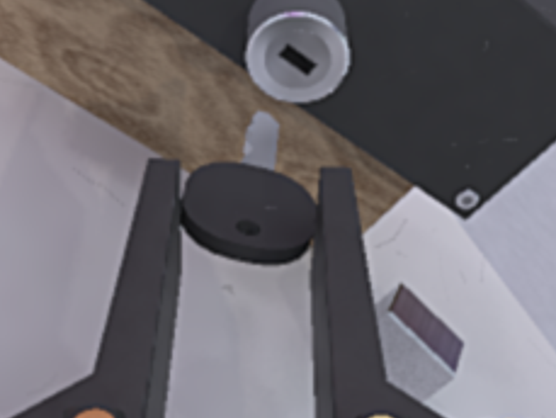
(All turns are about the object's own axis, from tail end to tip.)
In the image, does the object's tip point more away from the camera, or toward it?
away
